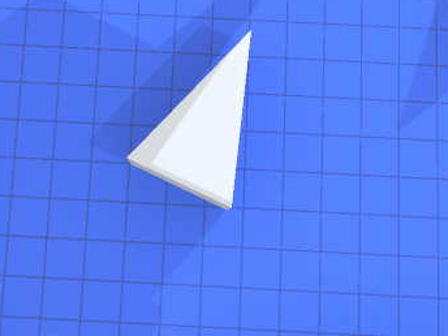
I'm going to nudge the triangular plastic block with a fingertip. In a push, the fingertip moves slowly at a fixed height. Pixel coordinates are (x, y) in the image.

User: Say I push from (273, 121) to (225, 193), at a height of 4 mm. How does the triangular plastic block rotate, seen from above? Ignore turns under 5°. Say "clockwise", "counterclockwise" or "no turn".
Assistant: clockwise
